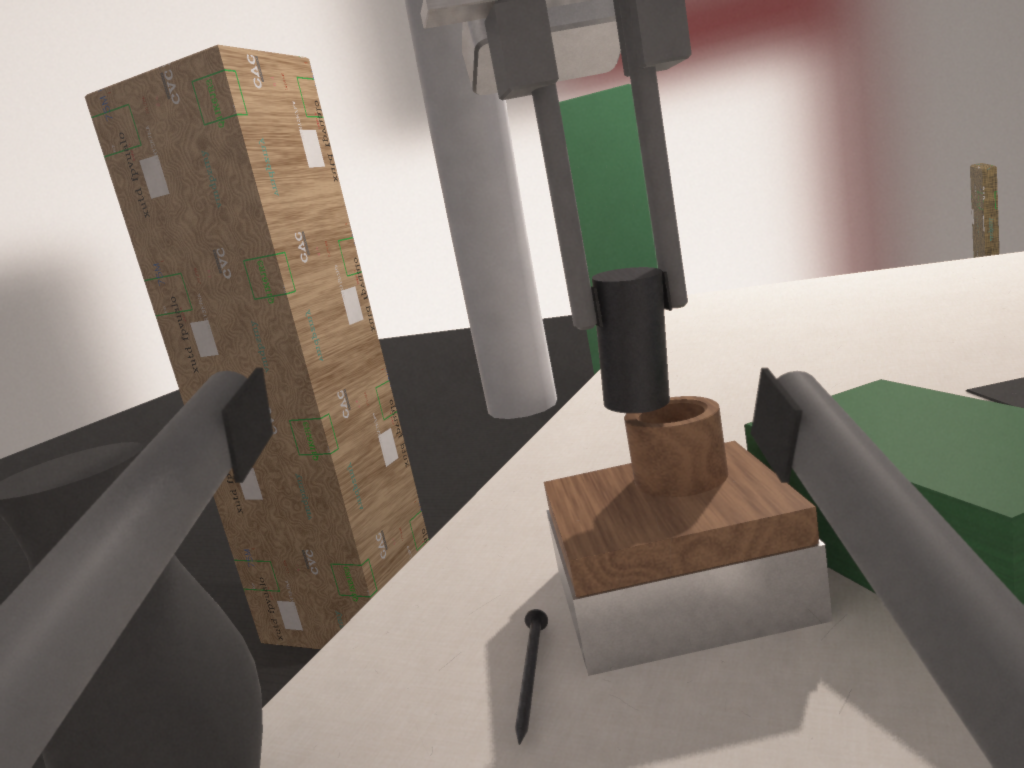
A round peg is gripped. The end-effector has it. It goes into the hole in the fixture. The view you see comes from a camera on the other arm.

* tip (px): (636, 401)
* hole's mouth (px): (670, 410)
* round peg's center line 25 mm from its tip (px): (632, 344)
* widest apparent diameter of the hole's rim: 66 px
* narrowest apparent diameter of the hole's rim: 20 px
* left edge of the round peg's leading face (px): (603, 403)
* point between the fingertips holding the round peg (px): (631, 317)
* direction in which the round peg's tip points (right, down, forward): [0.13, 0.94, 0.31]
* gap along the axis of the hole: 8.6 mm
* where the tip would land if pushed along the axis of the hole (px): (639, 420)
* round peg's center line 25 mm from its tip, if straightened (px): (627, 344)
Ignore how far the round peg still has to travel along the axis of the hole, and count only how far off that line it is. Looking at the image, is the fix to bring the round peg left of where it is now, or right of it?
The fix is to bring it right.
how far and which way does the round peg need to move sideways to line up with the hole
13.7 mm right
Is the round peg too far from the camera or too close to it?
Too close to the camera, by 6.9 mm.
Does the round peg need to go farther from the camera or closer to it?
Farther from the camera, by 6.9 mm.
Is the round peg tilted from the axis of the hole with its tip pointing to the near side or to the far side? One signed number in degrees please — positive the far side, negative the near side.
3
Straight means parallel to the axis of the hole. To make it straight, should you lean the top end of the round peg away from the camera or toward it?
away
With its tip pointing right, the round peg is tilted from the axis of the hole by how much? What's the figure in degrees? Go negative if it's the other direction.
-4
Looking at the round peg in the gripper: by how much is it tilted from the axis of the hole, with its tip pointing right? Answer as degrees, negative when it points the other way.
-4
